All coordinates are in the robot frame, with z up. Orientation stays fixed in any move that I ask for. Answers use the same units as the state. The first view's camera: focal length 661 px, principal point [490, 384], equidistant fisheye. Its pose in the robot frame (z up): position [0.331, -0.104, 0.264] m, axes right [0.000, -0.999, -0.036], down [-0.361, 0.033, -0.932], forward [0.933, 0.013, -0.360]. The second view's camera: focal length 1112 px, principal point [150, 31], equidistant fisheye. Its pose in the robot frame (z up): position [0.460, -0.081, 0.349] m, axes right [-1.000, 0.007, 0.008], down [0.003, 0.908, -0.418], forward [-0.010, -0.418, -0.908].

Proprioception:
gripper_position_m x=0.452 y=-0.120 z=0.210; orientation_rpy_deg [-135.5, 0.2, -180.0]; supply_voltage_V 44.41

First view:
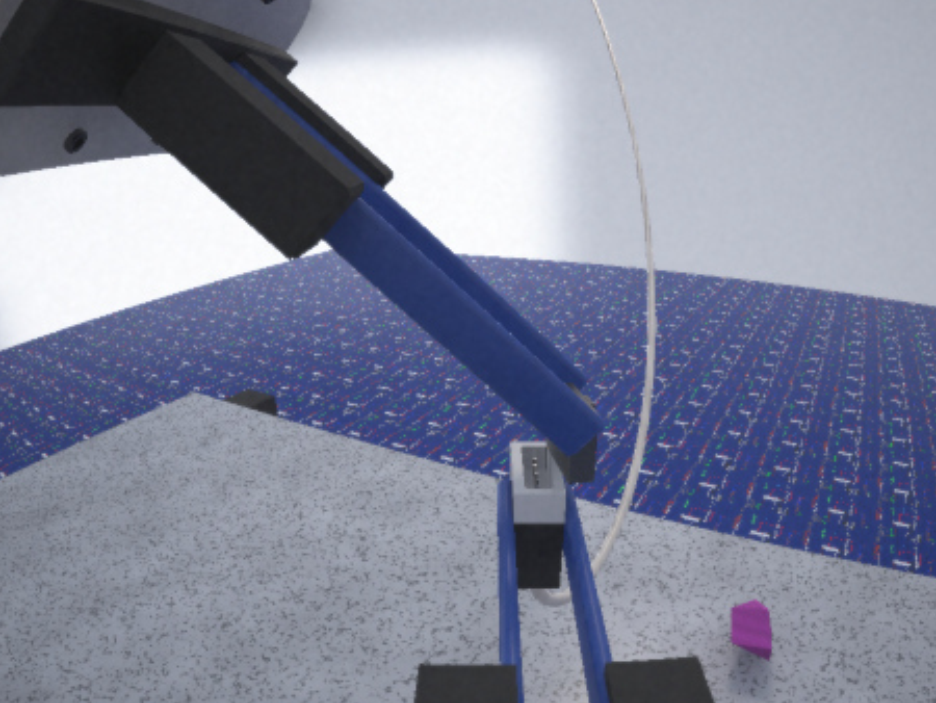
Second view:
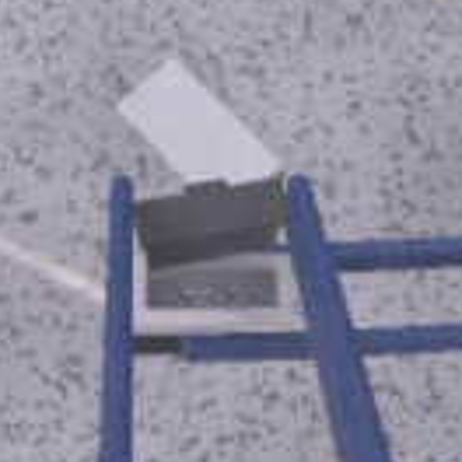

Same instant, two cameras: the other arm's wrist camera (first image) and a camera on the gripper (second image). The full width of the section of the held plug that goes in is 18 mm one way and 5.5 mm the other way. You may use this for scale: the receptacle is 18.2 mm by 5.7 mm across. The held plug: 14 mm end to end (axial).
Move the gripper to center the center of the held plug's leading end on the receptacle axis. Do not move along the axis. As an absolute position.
x=0.451 y=-0.113 z=0.210
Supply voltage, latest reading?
44.41 V
